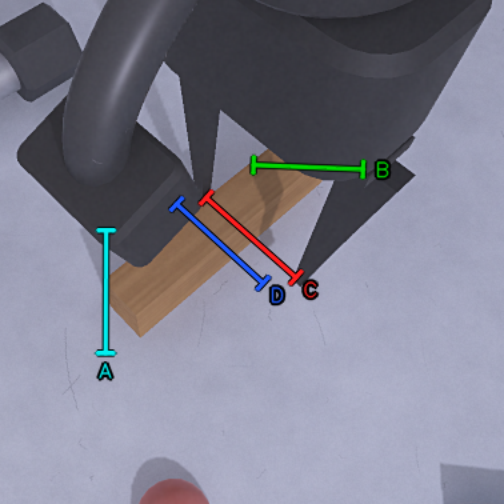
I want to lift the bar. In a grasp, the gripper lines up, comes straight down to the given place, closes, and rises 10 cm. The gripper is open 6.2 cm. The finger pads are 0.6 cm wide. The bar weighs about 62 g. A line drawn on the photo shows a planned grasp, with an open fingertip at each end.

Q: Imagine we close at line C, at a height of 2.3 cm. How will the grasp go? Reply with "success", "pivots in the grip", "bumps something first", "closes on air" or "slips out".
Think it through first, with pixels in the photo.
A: Open fingertips: (206, 197) and (295, 277)
Way in: clear.
The fingers overlap it by 0.8 cm from their tips.
Width at the pads: 2.3 cm
Once gripped, the pads press on it head-on.
Weight: about 62 g
Center of mass: (223, 226), 0.2 cm horizontally from the middle of where it's gripped
The pads can hold that.
Answer: success
